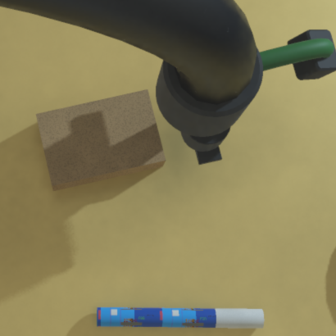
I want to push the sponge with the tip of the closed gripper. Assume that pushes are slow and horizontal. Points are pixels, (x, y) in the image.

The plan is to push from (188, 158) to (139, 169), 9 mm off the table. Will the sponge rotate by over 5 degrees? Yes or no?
Yes

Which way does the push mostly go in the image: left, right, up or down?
left
